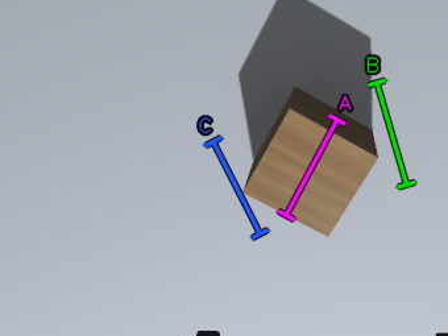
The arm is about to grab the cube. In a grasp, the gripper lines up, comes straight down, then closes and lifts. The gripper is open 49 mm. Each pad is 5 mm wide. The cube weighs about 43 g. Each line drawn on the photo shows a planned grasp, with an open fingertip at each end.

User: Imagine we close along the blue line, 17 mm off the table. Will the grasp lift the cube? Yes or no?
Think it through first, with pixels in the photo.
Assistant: Open fingertips: (213, 141) and (260, 233)
Way in: clear.
Between the pads: nothing. They close 6 mm to the side of it.
Answer: No
